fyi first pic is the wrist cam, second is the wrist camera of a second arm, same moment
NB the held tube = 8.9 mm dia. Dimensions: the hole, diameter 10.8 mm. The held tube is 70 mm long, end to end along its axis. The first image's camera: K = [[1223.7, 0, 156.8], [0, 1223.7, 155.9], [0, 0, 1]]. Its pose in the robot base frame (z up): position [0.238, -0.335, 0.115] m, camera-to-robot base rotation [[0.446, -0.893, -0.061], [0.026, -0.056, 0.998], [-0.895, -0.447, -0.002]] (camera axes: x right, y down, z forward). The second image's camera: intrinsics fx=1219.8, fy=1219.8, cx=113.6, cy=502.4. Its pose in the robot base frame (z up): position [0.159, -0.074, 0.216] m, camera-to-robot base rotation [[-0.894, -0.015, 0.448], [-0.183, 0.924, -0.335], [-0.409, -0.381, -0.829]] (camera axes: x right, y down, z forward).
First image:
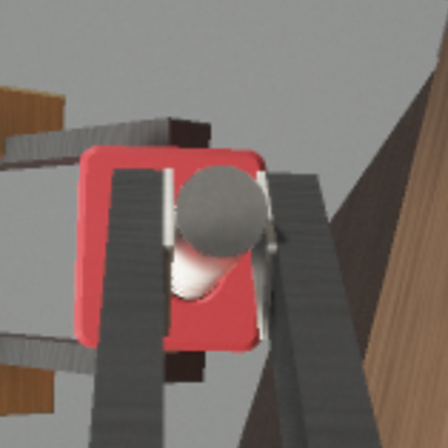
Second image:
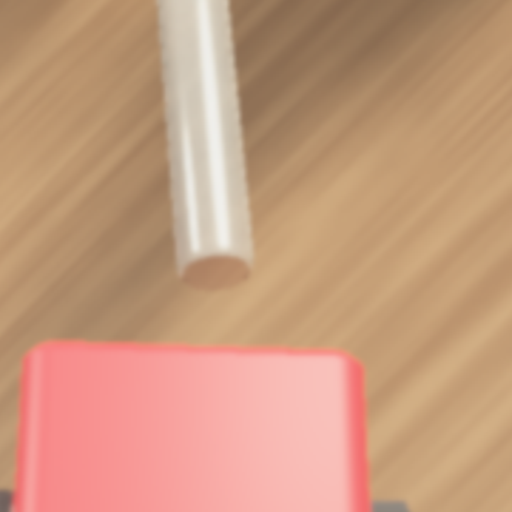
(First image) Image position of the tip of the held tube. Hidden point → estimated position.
(191, 269)

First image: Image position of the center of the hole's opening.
(190, 268)

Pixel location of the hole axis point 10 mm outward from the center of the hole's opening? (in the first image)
(191, 268)

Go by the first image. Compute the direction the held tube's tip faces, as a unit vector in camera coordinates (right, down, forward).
[-0.01, 0.17, 0.99]

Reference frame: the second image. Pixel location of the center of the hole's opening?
(213, 420)

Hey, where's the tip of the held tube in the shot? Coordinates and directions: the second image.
(216, 273)

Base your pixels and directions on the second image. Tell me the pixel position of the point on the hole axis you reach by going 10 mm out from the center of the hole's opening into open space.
(213, 341)

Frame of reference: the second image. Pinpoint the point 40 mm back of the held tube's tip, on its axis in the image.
(193, 9)

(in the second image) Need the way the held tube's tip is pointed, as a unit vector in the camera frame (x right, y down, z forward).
[0.04, 0.93, -0.37]

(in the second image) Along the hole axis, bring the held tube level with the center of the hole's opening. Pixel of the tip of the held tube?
(216, 420)

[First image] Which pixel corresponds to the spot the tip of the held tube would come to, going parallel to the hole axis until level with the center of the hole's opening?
(190, 270)

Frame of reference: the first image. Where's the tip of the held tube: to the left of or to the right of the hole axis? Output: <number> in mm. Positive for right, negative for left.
0.0

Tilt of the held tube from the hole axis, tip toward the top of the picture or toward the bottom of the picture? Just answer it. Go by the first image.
down

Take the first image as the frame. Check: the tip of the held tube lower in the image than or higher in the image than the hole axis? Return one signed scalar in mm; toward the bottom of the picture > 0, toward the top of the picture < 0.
0.3

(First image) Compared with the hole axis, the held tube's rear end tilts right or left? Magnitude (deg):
right, 2 degrees

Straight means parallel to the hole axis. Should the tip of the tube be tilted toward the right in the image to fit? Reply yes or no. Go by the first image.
yes
